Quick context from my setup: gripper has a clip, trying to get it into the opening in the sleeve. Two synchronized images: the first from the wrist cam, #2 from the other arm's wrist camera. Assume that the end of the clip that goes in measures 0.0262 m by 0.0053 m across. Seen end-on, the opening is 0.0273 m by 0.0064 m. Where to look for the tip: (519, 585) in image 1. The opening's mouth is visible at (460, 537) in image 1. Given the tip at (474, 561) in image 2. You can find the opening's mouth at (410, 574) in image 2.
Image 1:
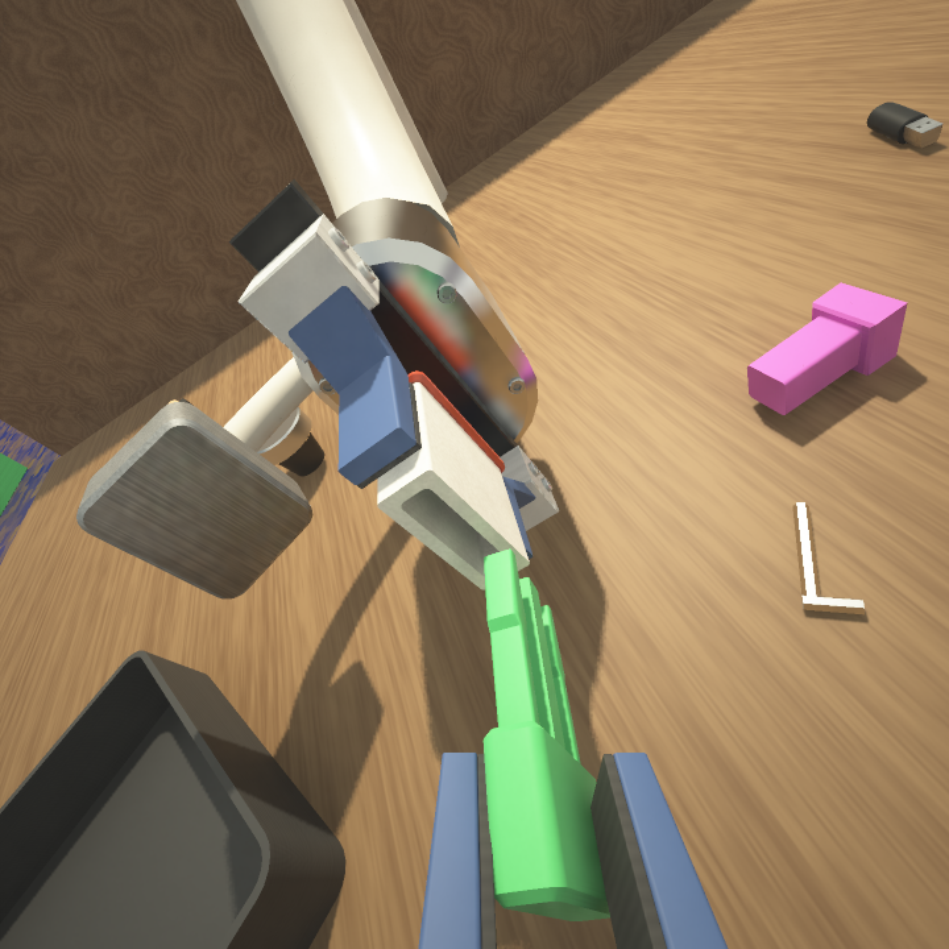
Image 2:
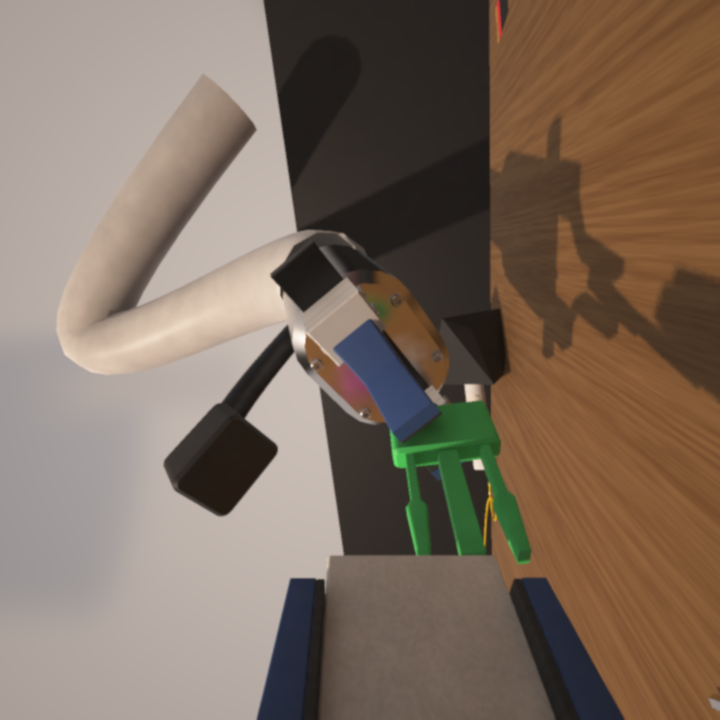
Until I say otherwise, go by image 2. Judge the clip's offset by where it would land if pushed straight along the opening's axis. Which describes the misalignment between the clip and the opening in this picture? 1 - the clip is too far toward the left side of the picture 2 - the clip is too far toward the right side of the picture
2
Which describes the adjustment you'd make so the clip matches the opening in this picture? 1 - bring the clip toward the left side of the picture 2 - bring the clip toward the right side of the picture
1
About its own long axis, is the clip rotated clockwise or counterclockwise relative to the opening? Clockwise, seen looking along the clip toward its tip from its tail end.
Clockwise
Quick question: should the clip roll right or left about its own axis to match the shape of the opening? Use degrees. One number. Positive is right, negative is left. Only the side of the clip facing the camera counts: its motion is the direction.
10
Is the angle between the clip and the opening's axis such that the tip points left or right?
Left
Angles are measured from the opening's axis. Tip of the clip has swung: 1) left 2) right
1
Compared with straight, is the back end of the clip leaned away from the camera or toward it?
Toward the camera
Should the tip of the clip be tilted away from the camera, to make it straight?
No
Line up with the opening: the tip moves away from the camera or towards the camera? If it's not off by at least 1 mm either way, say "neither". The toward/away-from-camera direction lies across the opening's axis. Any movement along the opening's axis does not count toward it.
Towards
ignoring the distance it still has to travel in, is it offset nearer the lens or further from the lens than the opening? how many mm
further from the lens, 7 mm
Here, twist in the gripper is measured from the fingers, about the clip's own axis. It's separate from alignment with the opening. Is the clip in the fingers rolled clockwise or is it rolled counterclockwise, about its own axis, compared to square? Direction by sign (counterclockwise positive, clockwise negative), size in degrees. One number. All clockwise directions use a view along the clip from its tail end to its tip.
26
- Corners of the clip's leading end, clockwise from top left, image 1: (482, 557), (510, 548), (551, 610), (527, 617)
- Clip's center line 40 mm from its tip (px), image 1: (558, 848)
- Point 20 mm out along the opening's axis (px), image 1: (477, 633)
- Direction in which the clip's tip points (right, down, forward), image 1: [-0.05, -0.68, 0.73]
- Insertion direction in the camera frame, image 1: [-0.15, -0.61, 0.78]
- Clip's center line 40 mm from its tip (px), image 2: (439, 427)
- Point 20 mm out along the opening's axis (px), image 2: (398, 495)
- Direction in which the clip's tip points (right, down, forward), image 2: [0.00, 0.55, -0.83]
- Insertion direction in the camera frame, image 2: [0.01, 0.44, -0.90]
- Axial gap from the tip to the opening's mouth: 5 mm
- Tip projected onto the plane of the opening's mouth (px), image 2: (481, 583)
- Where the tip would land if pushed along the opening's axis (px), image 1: (514, 567)
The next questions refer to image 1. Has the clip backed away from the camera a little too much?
Yes
